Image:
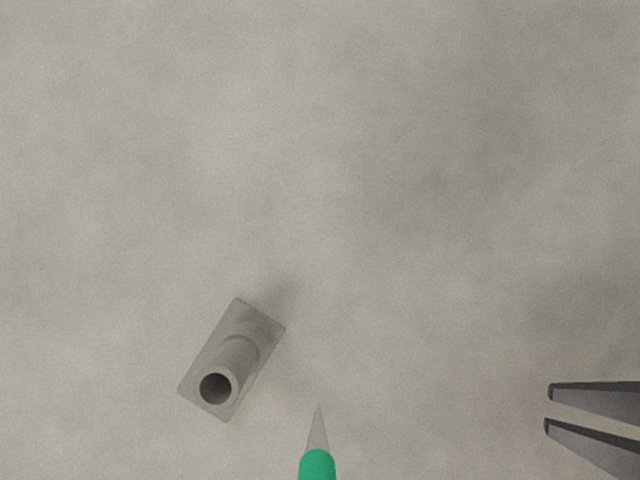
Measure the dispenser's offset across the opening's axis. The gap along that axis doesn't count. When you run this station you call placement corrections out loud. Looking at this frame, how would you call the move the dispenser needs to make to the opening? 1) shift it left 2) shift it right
1
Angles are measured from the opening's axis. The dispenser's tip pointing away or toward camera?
away
